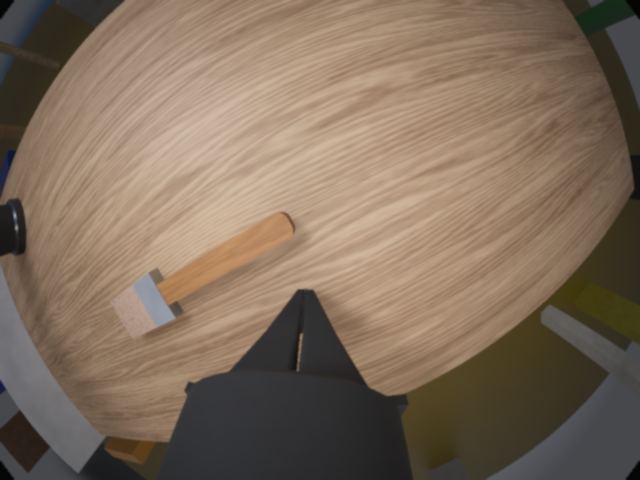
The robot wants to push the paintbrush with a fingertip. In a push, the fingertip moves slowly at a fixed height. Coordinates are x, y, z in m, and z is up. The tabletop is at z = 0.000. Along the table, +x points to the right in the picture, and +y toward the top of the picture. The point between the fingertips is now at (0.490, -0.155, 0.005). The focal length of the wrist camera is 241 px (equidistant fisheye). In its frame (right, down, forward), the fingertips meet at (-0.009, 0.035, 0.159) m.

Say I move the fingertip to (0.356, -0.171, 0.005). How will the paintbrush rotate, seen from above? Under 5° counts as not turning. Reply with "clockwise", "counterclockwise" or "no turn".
clockwise

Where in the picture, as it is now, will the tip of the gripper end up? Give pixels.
(149, 300)
